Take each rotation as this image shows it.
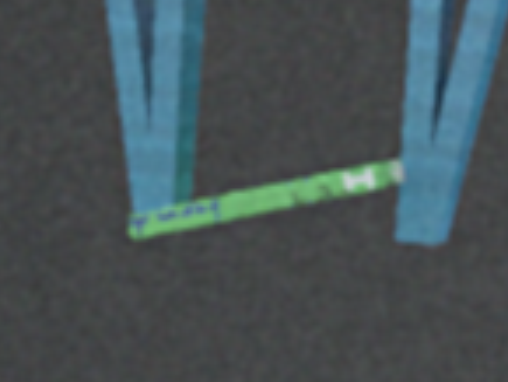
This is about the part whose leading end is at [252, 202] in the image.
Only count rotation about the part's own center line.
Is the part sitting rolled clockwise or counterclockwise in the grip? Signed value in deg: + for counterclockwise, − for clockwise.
+16

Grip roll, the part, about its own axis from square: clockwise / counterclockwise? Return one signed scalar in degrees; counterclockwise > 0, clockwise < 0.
+16
